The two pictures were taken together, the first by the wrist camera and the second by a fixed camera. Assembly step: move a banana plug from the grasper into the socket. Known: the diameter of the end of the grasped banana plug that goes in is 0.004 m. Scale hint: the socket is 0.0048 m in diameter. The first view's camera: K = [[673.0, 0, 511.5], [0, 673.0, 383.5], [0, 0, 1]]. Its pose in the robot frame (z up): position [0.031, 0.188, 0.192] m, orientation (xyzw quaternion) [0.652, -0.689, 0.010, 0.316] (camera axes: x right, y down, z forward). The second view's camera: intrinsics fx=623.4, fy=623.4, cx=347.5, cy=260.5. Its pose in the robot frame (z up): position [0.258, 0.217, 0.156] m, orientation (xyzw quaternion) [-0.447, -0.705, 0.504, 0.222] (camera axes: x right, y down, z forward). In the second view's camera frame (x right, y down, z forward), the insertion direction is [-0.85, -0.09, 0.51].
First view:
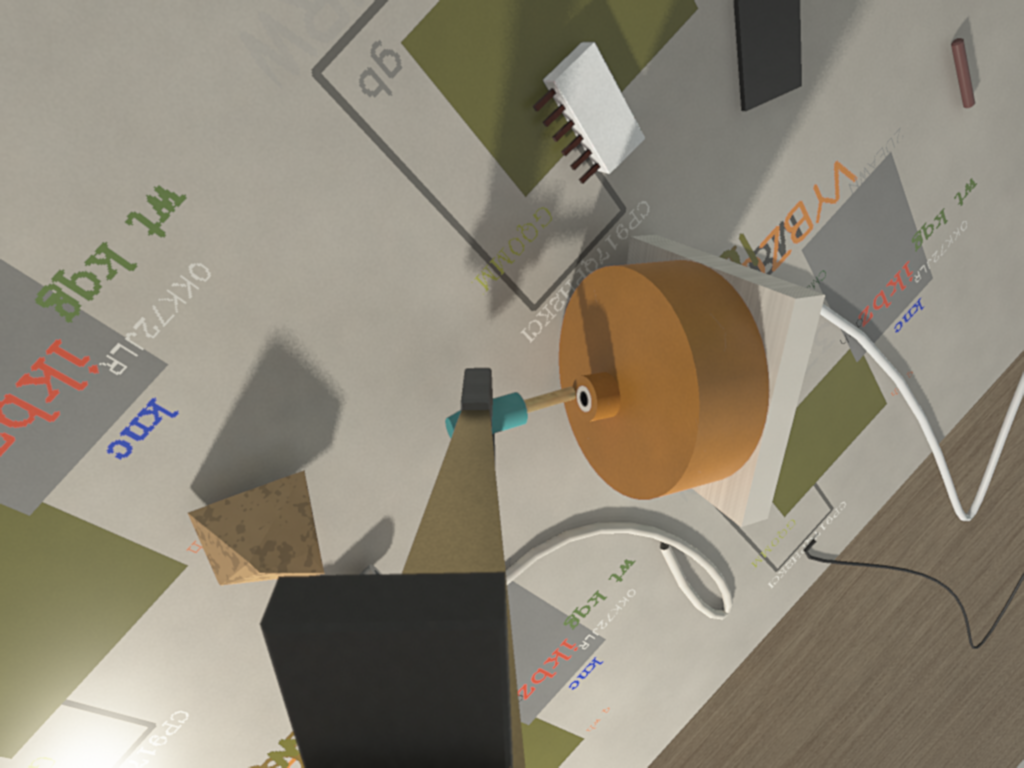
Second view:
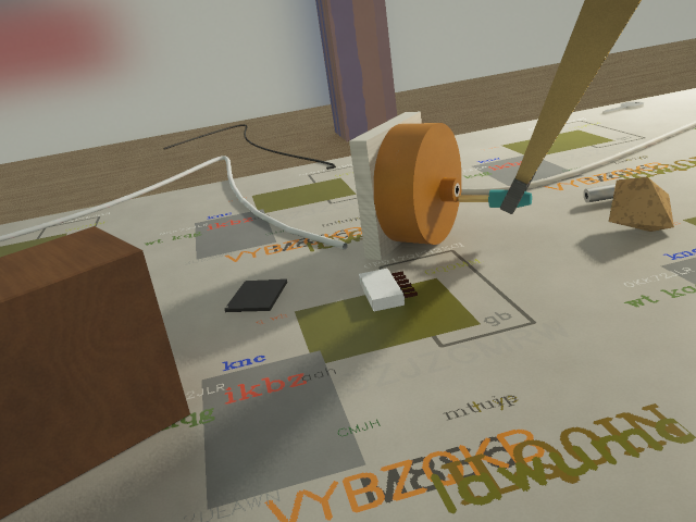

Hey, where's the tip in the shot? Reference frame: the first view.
(573, 392)
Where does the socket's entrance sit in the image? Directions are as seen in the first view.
(584, 398)
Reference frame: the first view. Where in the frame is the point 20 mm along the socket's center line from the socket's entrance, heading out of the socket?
(523, 410)
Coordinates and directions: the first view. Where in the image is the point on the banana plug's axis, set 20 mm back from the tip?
(513, 409)
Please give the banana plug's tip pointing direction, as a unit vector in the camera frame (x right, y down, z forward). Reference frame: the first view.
[0.89, -0.25, 0.38]
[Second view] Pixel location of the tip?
(458, 198)
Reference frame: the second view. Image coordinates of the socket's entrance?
(457, 190)
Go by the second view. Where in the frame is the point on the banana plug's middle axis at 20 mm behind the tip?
(494, 198)
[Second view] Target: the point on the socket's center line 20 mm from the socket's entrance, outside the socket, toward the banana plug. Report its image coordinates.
(491, 191)
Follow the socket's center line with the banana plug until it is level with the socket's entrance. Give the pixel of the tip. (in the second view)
(457, 198)
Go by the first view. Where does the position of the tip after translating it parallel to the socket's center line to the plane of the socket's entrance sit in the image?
(574, 392)
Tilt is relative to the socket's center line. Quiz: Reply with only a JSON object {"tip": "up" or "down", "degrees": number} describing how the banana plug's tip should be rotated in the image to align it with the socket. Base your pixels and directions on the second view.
{"tip": "up", "degrees": 2.3}
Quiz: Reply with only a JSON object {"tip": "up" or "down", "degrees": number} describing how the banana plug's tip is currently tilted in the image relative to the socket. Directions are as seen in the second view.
{"tip": "down", "degrees": 2.3}
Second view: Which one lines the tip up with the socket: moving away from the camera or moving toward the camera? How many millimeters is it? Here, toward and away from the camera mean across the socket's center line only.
1.9 mm toward
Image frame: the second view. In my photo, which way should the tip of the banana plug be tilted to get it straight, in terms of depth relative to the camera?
Away from the camera
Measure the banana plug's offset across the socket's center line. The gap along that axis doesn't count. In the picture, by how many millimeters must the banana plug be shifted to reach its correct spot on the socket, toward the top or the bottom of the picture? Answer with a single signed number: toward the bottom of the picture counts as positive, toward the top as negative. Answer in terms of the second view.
-4.8 mm
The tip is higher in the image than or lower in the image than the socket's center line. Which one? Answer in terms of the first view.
Higher
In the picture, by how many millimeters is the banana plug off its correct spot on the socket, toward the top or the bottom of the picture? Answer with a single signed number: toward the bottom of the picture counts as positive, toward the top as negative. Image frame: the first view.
-2.4 mm
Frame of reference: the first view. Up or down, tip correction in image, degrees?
Down 5.4°
